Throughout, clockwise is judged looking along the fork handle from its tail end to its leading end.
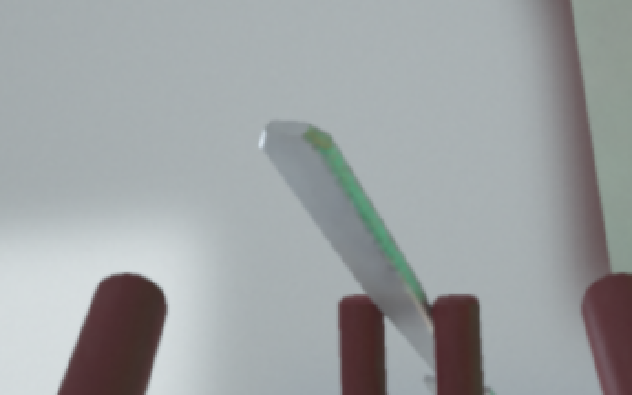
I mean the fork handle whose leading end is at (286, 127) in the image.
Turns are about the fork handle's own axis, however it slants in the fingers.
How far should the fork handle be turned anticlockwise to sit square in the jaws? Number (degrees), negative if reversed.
-9
